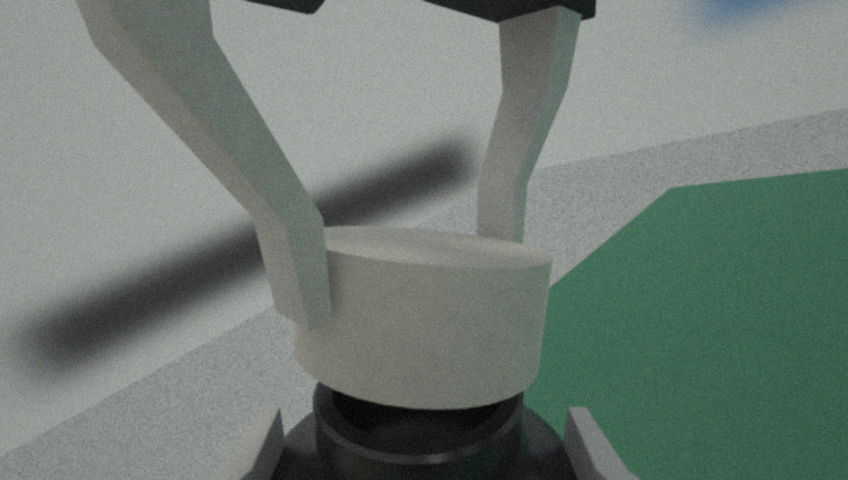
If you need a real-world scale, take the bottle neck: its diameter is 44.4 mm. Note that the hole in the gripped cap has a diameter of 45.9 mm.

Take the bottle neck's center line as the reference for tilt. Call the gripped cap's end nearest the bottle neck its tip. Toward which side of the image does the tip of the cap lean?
Left
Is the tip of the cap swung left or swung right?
It's swung left.
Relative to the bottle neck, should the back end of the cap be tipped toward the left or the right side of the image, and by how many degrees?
Toward the left side, 6 degrees
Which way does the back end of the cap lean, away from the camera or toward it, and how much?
Away from the camera, 7 degrees.
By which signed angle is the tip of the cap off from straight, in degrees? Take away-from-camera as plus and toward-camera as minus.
-7°
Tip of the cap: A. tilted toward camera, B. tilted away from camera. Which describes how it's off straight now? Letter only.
A
